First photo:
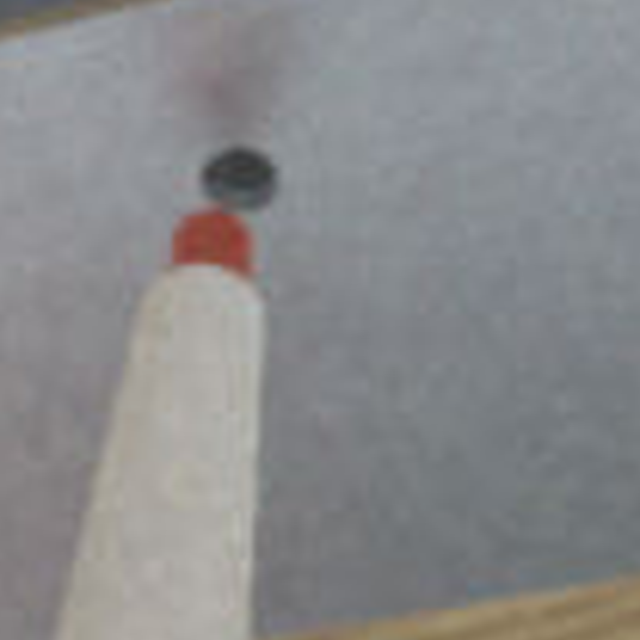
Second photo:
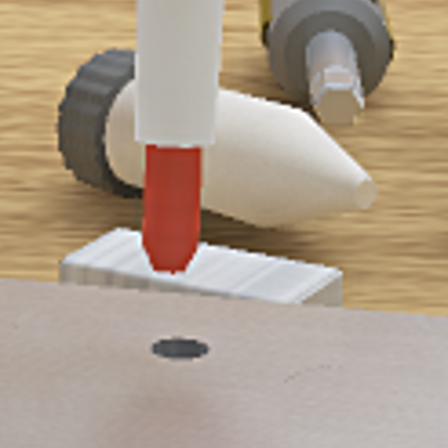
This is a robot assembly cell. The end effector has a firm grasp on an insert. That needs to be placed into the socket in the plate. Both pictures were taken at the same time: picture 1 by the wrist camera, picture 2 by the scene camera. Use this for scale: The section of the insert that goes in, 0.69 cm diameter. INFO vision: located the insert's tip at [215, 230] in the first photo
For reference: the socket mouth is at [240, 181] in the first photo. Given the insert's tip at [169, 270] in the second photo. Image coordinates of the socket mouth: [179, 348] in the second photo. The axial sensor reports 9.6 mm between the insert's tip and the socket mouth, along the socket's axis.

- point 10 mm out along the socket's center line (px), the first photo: [237, 241]
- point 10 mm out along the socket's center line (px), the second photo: [180, 271]
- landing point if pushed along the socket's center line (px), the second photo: [169, 343]
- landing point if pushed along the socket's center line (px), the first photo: [219, 172]

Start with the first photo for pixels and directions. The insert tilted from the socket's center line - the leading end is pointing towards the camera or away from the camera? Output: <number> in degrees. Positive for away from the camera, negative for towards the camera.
7.2

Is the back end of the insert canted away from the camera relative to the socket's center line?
no

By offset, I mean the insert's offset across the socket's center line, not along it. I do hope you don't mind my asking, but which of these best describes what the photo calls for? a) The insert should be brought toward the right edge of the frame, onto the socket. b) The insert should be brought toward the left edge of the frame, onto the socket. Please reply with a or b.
a

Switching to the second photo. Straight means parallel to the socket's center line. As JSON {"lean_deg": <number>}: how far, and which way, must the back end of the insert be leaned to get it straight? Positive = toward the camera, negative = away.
{"lean_deg": 7.1}

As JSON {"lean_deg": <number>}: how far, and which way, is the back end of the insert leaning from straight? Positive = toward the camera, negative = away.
{"lean_deg": -7.1}
